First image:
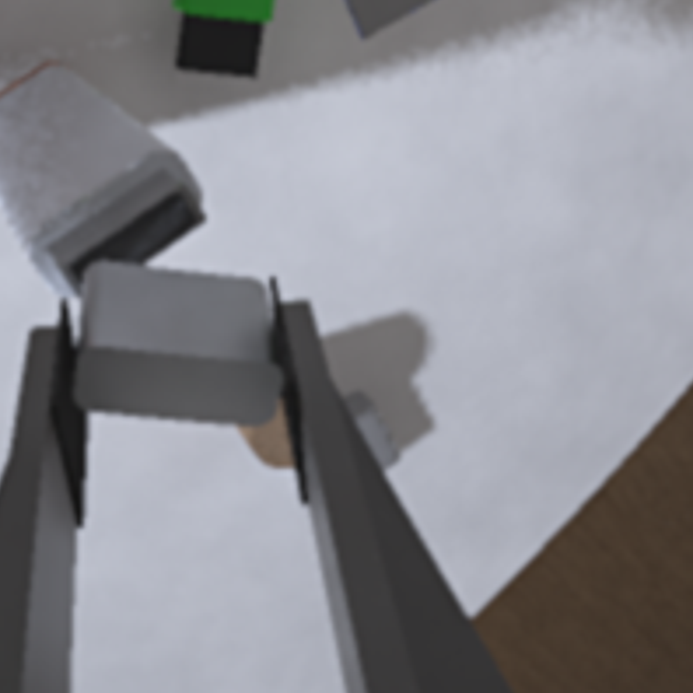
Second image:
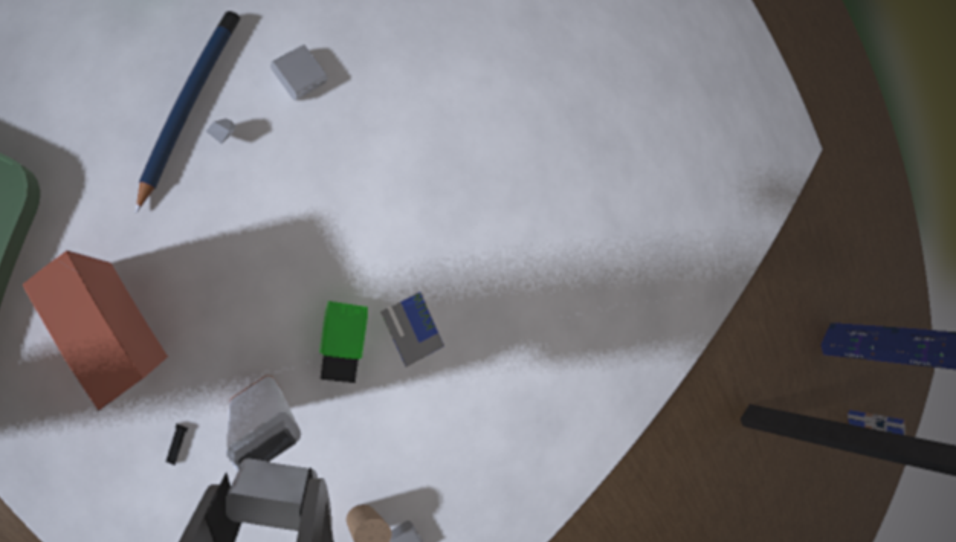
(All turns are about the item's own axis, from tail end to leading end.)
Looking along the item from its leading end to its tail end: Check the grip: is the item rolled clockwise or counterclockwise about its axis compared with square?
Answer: counterclockwise
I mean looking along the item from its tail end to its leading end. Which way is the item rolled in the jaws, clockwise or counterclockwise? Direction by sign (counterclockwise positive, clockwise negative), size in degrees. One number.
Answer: -14
